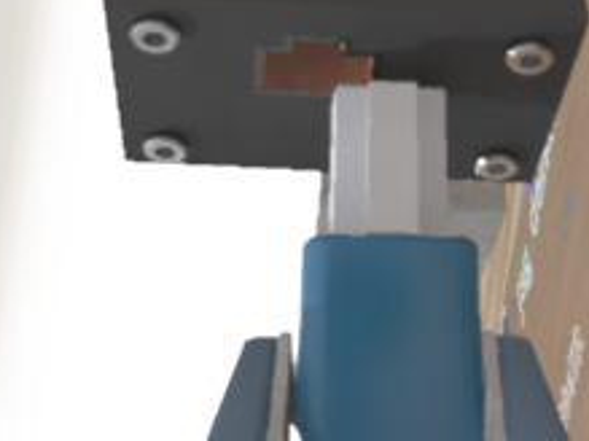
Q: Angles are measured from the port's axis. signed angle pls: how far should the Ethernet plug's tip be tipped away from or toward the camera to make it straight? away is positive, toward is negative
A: +21°

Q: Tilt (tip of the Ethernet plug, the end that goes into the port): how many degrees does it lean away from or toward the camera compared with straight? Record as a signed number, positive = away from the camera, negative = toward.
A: -21°

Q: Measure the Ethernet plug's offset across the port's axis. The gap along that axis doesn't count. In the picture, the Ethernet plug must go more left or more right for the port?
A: More left
